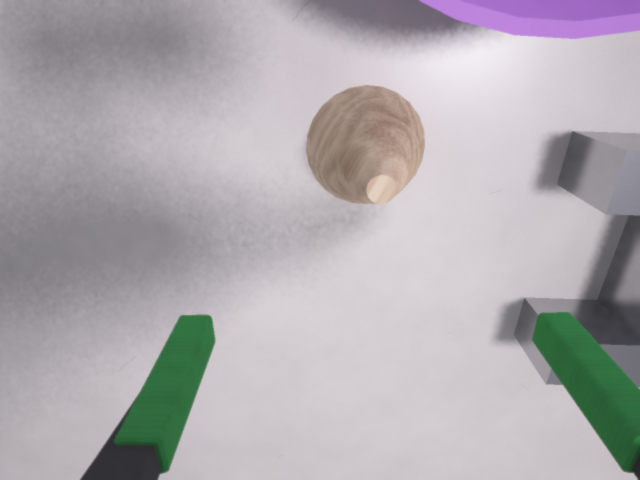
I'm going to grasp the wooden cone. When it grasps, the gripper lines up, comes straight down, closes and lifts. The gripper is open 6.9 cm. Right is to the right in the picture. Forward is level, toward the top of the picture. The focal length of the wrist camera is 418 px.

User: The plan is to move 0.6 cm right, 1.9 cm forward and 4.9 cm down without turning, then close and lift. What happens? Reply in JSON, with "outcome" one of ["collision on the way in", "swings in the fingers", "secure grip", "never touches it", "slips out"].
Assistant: {"outcome": "secure grip"}

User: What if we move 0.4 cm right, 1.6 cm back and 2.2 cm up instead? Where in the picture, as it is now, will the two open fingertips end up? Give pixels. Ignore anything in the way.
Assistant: (220, 471) and (591, 470)
